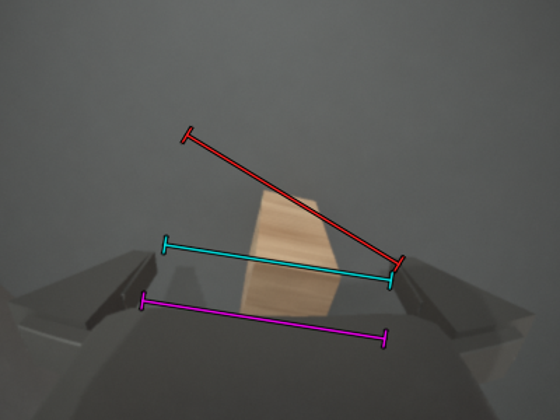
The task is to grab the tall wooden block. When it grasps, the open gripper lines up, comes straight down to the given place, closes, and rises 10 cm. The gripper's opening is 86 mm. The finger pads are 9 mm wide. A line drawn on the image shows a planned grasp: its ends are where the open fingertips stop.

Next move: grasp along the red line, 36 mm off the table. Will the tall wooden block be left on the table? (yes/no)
yes
